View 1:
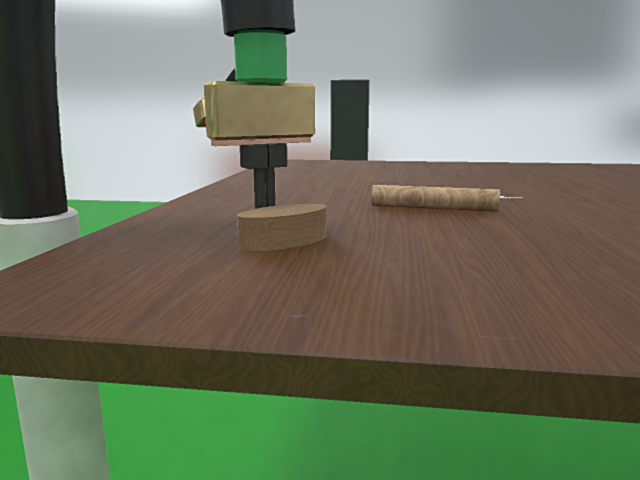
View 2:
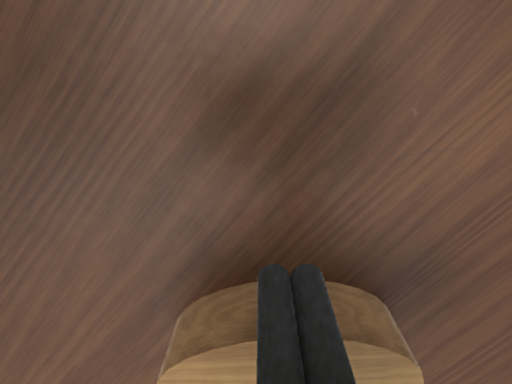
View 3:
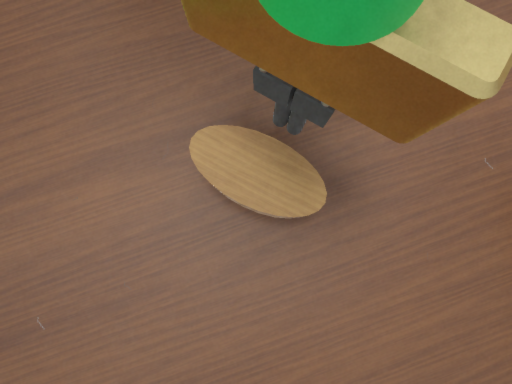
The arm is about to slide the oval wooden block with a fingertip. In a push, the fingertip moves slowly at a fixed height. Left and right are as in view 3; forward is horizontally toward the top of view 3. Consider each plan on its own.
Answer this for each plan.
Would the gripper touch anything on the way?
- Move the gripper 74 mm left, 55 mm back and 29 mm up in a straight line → Yes
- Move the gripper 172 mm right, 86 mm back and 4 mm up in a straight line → No
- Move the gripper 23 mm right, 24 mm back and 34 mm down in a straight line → Yes
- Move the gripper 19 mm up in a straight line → No
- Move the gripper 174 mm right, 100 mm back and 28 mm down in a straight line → Yes
